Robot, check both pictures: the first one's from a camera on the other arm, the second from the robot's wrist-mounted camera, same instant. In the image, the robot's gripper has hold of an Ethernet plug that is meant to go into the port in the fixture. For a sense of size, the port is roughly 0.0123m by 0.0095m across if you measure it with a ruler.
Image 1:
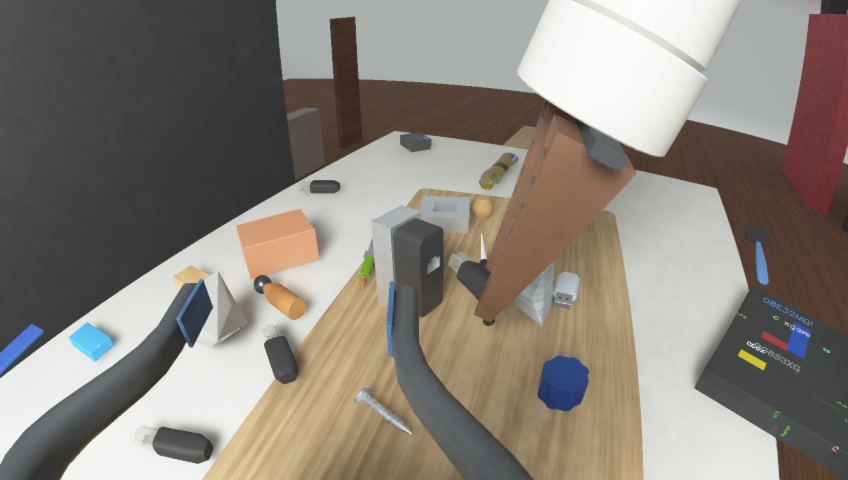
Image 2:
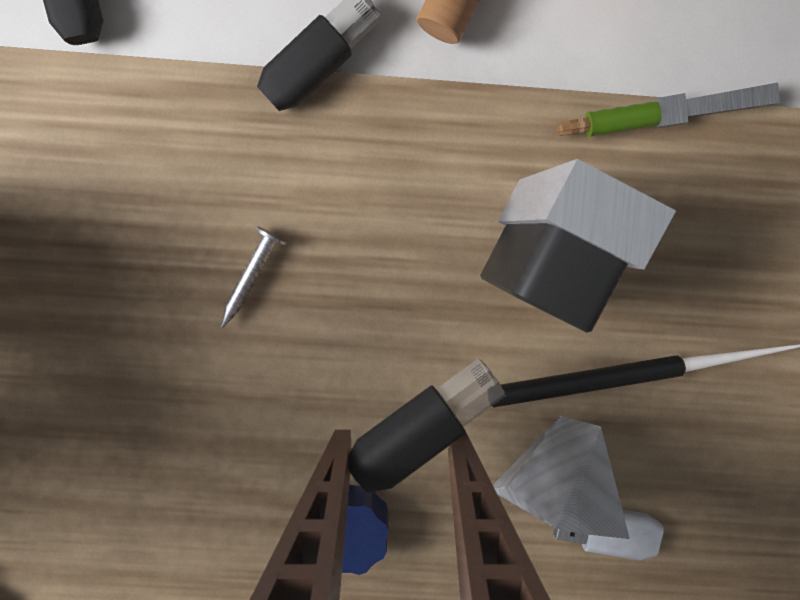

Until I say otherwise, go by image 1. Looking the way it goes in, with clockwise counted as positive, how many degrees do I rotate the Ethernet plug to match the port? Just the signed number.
-28
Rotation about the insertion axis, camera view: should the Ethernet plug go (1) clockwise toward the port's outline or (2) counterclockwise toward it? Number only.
2
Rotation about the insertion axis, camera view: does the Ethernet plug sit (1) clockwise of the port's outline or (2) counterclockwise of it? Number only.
1
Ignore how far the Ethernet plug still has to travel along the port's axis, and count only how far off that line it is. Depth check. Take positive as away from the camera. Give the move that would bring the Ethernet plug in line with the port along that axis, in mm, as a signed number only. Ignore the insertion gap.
+15
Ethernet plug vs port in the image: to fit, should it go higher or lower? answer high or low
low
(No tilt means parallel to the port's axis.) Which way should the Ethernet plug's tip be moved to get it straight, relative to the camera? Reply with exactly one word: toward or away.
toward
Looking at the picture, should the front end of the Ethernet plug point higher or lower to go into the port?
lower
